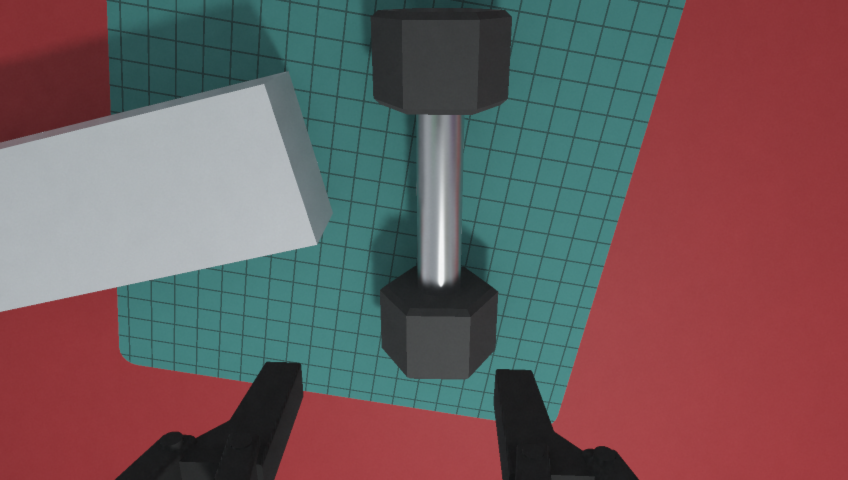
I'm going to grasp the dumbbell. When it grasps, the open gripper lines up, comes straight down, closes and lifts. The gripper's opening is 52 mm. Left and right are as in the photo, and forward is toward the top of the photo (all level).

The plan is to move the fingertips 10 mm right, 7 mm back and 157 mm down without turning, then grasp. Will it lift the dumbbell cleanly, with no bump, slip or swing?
No
